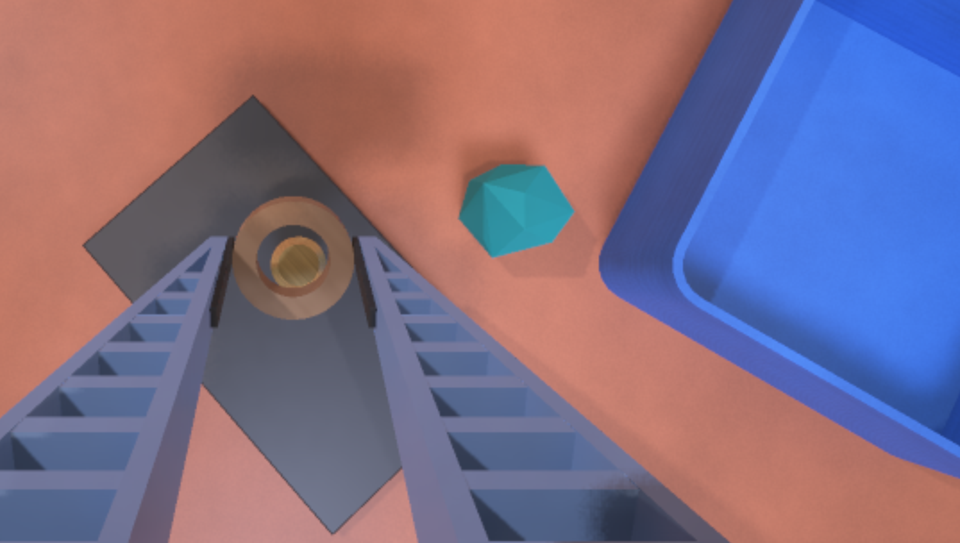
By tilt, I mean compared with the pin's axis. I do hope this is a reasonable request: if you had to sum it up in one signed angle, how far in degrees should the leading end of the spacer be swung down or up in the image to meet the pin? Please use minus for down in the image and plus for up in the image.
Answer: -15°

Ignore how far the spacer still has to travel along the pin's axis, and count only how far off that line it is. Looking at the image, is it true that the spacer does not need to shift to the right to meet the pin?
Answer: No

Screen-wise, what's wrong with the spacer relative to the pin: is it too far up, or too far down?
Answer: It's too far up on the screen.

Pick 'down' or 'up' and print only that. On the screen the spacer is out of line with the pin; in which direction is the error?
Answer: up

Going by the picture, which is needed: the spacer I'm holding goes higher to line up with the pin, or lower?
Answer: lower
